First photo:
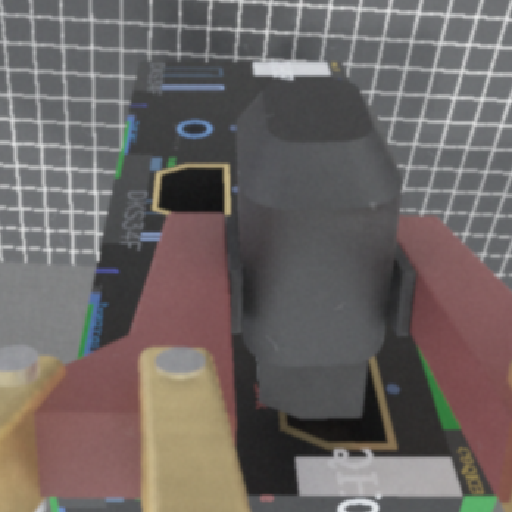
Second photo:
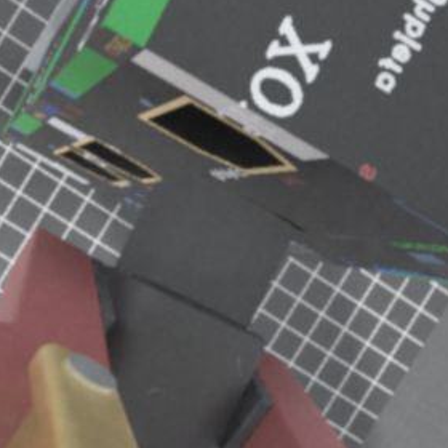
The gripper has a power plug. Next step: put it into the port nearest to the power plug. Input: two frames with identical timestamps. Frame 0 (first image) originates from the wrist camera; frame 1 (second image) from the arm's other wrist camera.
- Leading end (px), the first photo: x=304, y=367
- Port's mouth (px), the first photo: x=329, y=390
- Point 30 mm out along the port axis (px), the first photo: x=348, y=248
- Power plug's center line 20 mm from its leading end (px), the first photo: x=308, y=271
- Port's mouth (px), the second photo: x=215, y=139
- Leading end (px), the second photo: x=226, y=201
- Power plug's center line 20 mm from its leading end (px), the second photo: x=160, y=338
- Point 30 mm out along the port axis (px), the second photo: x=109, y=339
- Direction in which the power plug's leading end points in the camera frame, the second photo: [0.43, -0.90, -0.02]
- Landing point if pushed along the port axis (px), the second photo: x=249, y=156
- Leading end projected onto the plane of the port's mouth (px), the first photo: x=301, y=395
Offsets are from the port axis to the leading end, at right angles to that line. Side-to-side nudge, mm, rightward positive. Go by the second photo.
-5 mm
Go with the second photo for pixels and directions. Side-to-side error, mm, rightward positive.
5 mm
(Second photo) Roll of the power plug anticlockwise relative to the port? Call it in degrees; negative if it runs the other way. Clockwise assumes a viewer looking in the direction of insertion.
0.0
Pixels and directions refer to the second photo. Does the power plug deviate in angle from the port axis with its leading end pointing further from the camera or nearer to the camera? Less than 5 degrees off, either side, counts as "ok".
ok
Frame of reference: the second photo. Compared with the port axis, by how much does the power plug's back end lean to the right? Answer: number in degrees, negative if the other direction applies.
2.3
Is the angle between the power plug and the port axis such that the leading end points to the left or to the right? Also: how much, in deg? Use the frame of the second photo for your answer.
2.3 degrees left
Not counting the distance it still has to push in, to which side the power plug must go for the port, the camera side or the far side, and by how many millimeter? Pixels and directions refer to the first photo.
To the far side, 2 mm.
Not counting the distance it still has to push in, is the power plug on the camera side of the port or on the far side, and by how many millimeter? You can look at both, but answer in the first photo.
On the camera side, 2 mm.
